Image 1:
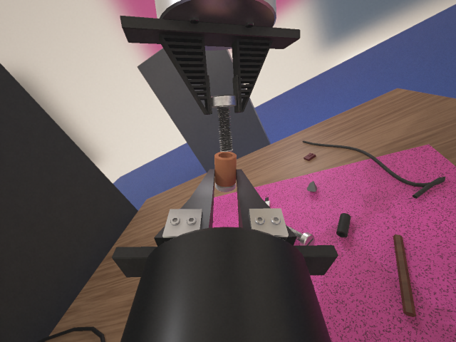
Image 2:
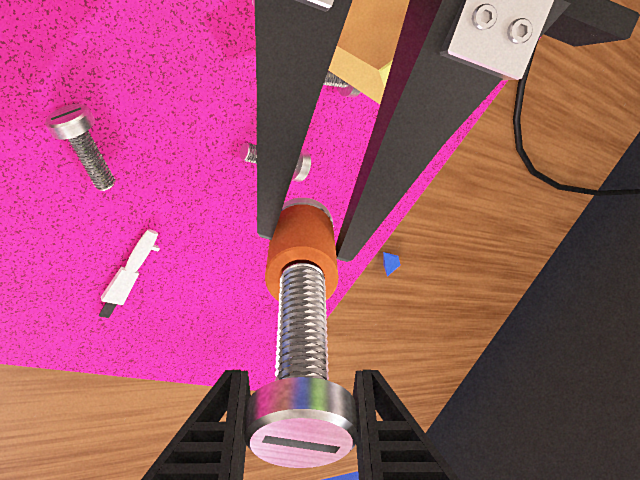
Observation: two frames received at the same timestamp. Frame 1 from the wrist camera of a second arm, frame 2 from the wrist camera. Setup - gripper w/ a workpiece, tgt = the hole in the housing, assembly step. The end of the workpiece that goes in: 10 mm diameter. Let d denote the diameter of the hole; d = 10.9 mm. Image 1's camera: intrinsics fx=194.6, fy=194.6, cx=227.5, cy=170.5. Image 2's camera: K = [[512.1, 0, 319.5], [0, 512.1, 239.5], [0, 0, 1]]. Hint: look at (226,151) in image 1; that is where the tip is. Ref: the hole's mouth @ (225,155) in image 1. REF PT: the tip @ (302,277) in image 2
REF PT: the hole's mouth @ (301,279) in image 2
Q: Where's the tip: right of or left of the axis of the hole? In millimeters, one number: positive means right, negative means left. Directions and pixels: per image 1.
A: 0.8
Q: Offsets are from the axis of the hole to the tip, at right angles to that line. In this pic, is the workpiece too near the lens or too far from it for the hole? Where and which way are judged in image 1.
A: Too near
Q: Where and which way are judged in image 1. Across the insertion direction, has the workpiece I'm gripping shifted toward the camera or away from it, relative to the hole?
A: It has shifted toward the camera.
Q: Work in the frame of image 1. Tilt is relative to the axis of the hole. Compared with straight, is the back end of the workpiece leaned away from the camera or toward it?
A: Away from the camera
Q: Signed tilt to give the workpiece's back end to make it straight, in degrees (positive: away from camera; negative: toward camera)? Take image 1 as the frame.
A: -12°
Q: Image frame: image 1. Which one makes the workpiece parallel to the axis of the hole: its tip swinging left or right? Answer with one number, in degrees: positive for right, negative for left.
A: -4
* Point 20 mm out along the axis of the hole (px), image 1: (225,129)
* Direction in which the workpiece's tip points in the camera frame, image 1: [0.07, 0.97, 0.24]
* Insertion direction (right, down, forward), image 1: [0.00, 0.90, 0.45]
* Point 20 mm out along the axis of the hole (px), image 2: (300,334)
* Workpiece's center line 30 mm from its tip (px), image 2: (301,398)
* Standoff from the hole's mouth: 4.7 mm
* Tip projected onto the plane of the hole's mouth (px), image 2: (302,266)
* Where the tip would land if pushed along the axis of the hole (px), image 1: (226,156)
